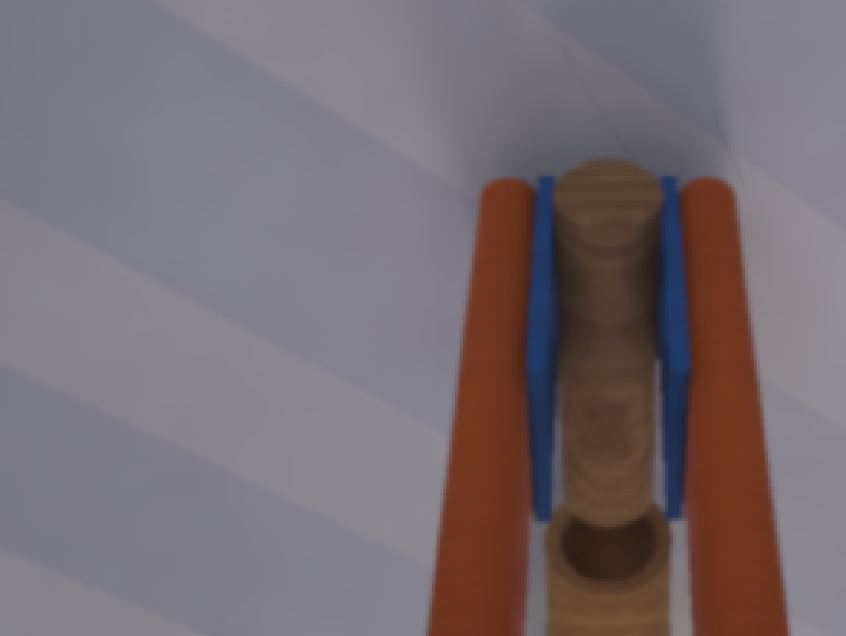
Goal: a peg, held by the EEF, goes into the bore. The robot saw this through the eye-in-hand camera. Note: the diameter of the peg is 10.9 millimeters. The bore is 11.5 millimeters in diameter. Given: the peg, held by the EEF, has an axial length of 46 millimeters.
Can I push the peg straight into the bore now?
Yes. It's lined up and straight, so slide it straight in.
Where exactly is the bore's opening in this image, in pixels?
[608, 538]
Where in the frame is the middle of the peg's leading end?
[608, 492]
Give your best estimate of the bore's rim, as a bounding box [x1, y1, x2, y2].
[561, 500, 655, 578]
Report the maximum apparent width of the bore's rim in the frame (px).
94 px
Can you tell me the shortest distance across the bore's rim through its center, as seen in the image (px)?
78 px
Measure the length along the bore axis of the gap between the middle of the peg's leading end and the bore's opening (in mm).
8.6 mm
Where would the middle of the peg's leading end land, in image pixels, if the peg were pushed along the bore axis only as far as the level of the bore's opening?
[608, 538]
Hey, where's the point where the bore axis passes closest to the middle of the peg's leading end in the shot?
[608, 492]
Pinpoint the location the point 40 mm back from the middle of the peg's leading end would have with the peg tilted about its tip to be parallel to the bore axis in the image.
[608, 236]
